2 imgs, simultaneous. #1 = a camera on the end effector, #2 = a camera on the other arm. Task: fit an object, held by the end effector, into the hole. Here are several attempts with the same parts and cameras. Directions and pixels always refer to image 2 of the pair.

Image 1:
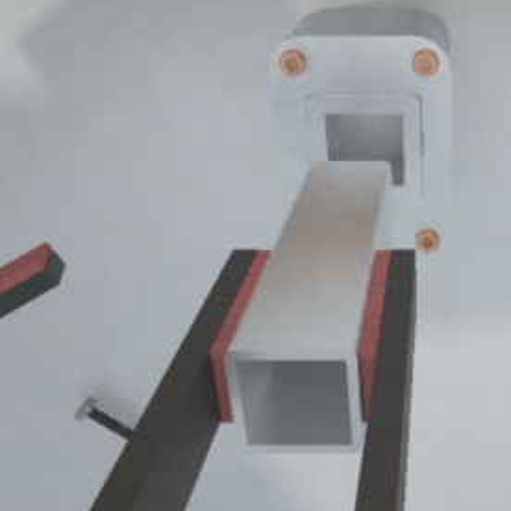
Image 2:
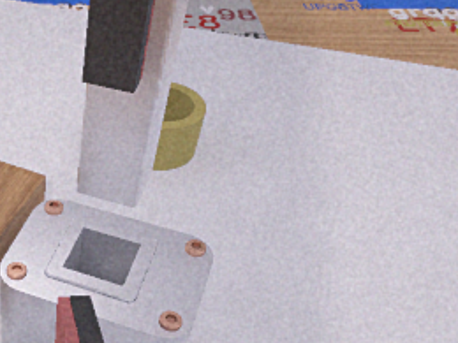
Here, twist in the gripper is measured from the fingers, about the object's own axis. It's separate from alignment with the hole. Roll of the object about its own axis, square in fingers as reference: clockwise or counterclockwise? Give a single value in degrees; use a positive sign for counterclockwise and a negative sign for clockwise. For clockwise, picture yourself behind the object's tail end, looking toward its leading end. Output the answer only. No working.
0
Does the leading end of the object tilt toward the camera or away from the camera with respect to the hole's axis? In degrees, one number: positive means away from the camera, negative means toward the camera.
0
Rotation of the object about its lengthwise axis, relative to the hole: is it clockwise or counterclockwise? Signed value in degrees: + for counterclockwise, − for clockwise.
0
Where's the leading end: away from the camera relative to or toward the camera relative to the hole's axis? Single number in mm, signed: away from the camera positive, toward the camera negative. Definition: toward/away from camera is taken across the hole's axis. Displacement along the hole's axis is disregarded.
0.0
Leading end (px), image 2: (114, 181)
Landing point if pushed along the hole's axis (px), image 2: (102, 255)

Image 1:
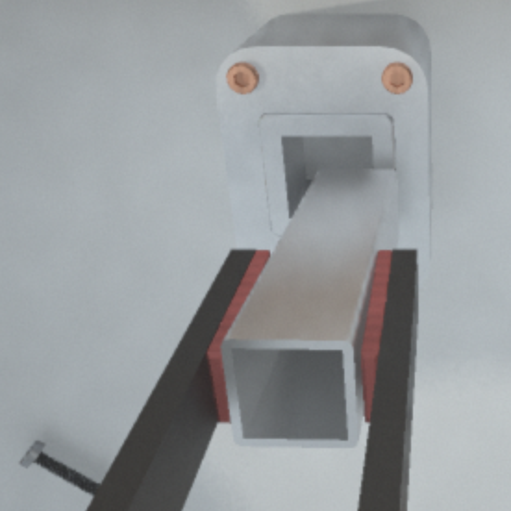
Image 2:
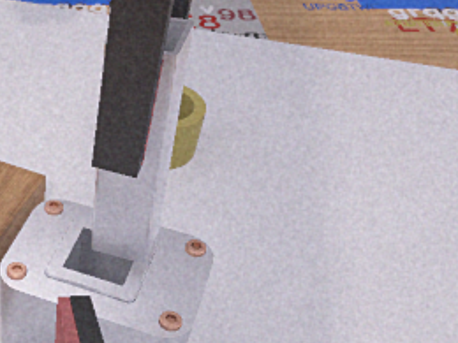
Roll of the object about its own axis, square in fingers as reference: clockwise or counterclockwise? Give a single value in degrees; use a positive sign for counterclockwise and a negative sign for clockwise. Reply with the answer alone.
0
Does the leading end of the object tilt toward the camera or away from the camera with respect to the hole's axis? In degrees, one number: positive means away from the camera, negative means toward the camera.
1
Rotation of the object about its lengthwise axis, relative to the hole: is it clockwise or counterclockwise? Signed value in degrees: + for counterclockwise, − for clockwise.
0
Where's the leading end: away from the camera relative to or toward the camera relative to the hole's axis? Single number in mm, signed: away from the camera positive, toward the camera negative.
4.8
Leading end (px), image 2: (125, 237)
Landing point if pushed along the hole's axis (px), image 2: (123, 246)
